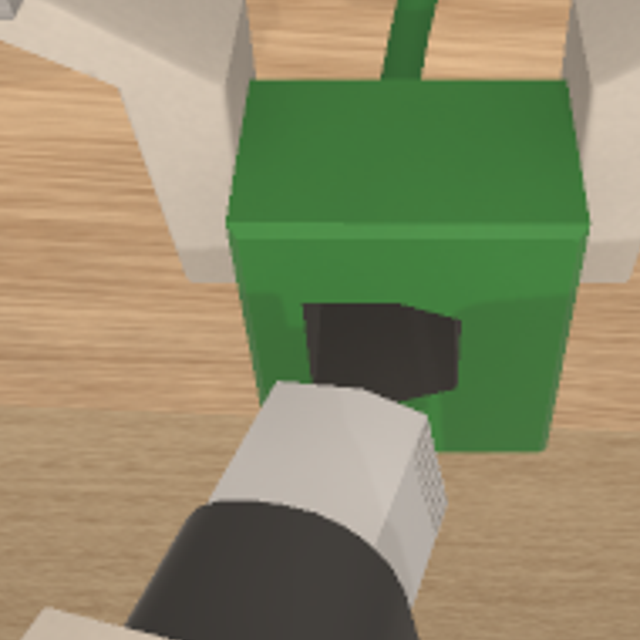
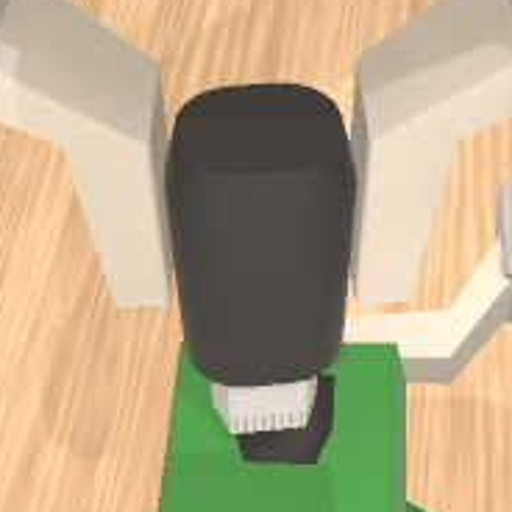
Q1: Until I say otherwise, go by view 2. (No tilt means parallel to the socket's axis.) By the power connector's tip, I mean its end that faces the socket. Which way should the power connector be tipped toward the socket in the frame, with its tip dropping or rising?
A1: rising
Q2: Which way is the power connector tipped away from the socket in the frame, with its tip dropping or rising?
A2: dropping
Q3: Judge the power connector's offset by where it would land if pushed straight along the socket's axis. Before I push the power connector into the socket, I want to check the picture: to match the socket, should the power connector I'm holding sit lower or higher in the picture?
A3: lower
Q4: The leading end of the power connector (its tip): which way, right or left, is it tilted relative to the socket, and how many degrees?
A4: Left, 12°
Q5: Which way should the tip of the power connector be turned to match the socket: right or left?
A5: Right
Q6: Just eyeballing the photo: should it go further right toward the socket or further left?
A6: It should go further right.
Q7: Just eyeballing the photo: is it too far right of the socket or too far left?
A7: It's too far left.
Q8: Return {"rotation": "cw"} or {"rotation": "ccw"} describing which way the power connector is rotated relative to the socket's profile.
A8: {"rotation": "ccw"}
